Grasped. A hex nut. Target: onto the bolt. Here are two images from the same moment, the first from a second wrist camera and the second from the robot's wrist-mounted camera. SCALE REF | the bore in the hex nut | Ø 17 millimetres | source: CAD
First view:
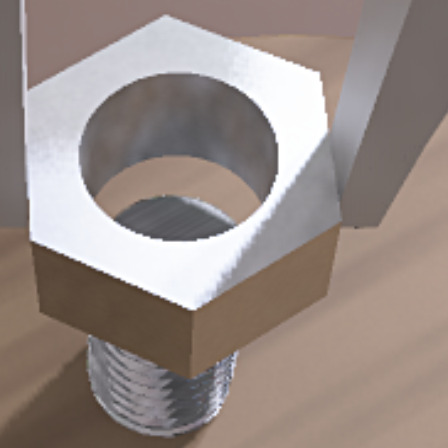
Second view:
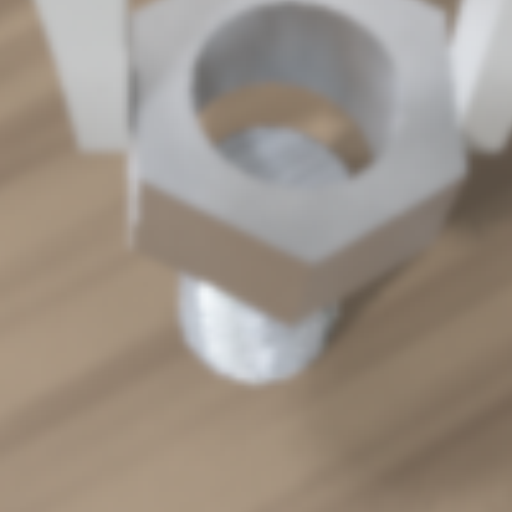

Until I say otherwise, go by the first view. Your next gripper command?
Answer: Swing the hex nut's top 3 degrees right, pivoting on its bottom. Then slide it straight on.
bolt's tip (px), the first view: (174, 262)
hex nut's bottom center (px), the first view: (176, 233)
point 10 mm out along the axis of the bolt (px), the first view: (181, 211)
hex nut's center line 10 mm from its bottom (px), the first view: (178, 176)
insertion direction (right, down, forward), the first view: [0.00, 0.50, 0.87]
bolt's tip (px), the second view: (271, 199)
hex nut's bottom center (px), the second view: (278, 168)
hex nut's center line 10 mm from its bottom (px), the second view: (292, 113)
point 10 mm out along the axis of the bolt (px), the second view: (278, 145)
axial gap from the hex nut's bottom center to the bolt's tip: 5.8 mm
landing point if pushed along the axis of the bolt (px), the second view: (274, 199)
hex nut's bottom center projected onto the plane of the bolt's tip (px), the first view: (172, 262)
